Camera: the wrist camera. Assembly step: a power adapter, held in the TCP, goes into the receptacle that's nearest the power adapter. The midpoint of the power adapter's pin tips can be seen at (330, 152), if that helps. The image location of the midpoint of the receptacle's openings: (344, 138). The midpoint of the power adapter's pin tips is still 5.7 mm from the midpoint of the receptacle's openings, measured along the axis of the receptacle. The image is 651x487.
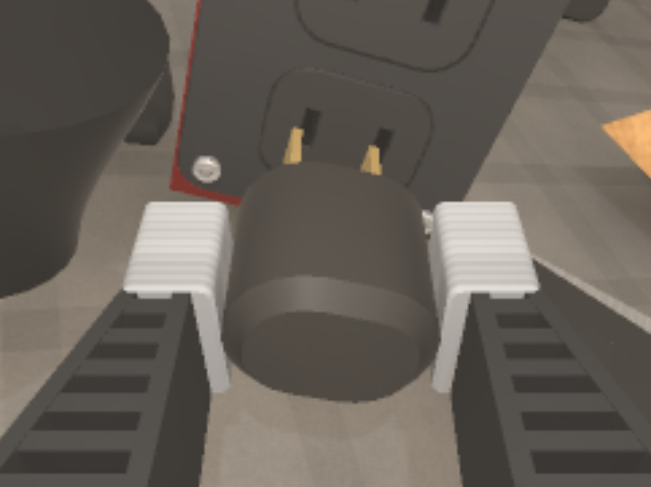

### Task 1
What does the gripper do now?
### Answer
Swing the power adapter's back end 2 degrees to the left, pivoting on its tip. Shift the power adapter 2.2 mm to the right and 1.1 mm away from the viewer. Then push it straight in.

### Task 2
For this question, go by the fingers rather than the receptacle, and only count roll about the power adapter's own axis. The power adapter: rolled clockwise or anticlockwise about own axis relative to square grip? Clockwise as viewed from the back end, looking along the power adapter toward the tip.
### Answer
Clockwise
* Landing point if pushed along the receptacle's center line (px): (332, 132)
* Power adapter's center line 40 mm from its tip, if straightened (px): (317, 341)
